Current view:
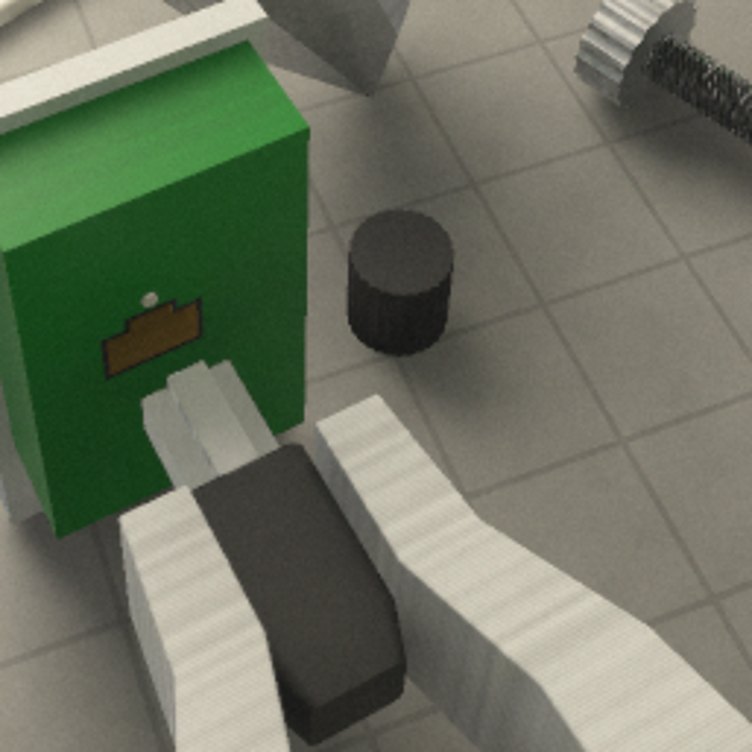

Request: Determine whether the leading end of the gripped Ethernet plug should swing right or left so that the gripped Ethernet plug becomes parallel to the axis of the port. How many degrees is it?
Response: 0°

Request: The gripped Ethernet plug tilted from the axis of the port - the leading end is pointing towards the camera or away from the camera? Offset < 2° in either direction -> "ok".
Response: ok

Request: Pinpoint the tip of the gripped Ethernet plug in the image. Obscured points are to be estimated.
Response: (185, 392)

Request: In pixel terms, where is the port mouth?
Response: (153, 338)

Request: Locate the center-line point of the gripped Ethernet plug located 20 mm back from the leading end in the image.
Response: (261, 529)

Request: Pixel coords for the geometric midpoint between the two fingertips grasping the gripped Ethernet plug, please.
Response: (253, 506)

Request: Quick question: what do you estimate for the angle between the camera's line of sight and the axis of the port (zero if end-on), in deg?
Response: 59°

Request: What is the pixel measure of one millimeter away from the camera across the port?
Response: 4.2

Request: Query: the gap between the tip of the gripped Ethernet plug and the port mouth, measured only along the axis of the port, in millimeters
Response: 9 mm

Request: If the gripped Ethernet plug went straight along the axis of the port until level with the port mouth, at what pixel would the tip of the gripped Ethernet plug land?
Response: (153, 334)

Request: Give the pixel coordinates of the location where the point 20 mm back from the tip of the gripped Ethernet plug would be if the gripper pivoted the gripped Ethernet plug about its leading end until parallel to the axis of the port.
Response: (261, 529)
